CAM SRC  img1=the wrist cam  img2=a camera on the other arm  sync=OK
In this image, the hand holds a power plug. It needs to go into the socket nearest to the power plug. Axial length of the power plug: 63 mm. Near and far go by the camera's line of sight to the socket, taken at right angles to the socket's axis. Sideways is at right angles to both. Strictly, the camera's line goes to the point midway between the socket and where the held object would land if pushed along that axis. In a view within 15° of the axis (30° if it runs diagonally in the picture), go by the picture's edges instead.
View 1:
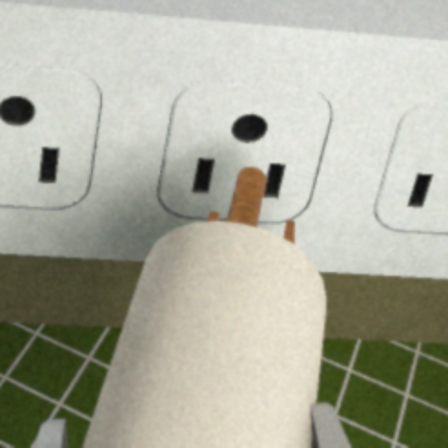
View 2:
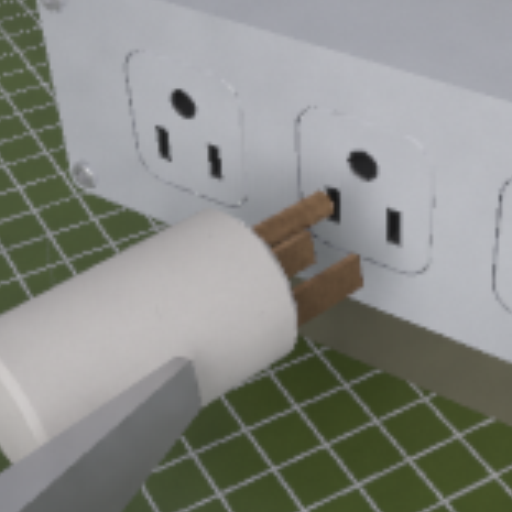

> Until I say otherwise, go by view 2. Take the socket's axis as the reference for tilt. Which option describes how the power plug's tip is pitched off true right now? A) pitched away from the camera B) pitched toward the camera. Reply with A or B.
B

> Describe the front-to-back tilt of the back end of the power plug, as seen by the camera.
Leaning away from the camera

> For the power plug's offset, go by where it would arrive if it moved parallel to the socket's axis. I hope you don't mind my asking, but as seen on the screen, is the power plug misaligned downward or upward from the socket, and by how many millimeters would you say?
Downward, 0.9 mm

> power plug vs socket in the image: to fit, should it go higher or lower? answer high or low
high

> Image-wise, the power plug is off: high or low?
Low

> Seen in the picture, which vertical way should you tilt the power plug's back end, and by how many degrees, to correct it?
Down, 13°

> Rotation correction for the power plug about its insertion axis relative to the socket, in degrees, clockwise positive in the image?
+10

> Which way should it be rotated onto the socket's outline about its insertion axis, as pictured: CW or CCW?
CW

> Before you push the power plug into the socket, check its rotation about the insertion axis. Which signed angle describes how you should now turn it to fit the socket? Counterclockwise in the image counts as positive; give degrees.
-10°

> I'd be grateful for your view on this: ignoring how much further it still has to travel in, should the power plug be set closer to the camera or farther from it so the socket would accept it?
closer

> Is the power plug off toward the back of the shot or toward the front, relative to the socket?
Toward the back
